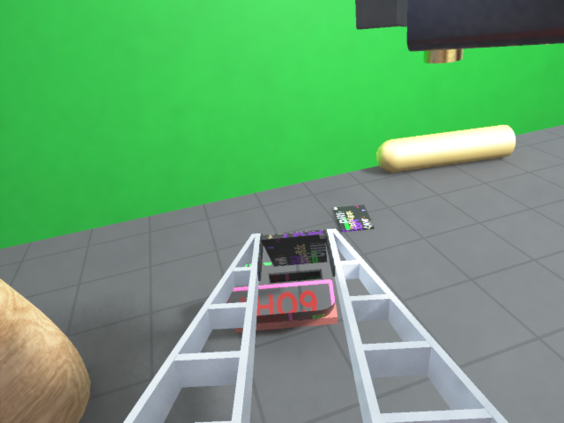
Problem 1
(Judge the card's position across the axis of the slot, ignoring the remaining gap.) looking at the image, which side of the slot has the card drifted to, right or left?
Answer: right

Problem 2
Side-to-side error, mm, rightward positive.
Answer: 3 mm

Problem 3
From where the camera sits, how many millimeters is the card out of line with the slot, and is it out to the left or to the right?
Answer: 3 mm, to the right

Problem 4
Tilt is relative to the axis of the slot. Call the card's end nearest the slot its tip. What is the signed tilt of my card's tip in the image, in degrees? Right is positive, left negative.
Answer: 5°

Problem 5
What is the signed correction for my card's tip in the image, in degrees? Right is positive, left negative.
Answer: -5°
